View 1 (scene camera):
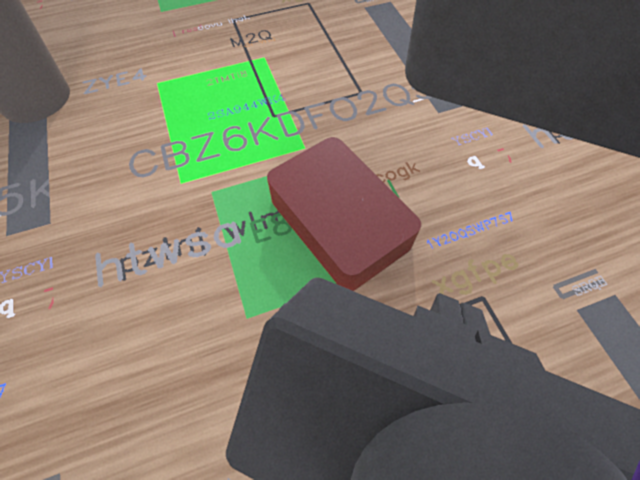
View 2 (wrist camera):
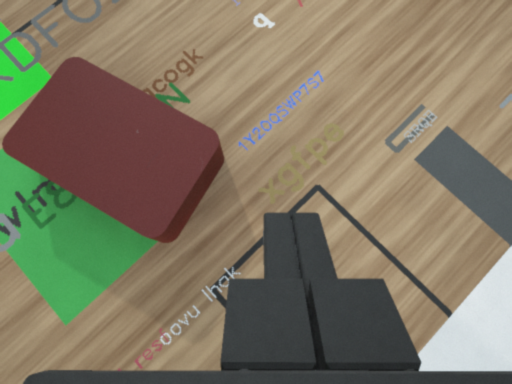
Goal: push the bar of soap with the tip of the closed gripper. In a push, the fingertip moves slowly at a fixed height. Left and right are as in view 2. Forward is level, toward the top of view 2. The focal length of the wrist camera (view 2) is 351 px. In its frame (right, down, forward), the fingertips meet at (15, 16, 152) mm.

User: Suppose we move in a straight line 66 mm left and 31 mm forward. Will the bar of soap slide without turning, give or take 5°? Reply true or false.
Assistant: true
